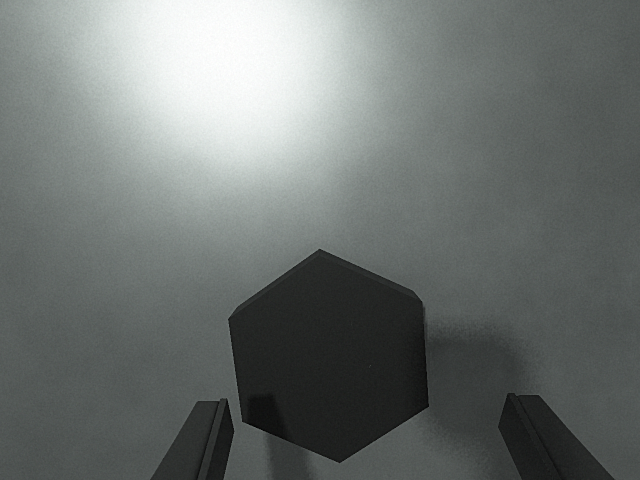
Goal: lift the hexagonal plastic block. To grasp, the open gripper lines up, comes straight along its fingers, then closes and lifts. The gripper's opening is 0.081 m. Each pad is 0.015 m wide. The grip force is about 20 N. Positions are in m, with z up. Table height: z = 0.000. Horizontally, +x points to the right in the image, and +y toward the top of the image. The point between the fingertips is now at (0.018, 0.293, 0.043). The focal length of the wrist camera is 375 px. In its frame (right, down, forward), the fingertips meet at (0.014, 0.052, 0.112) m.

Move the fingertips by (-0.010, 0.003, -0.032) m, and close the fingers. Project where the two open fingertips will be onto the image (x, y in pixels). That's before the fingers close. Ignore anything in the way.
(225, 358) and (436, 353)

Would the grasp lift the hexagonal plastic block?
Yes

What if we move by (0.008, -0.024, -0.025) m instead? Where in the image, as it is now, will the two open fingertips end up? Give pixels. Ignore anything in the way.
(271, 435) and (489, 431)

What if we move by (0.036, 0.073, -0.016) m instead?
(350, 172) and (609, 164)

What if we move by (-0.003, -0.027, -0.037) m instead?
(249, 421) and (448, 418)
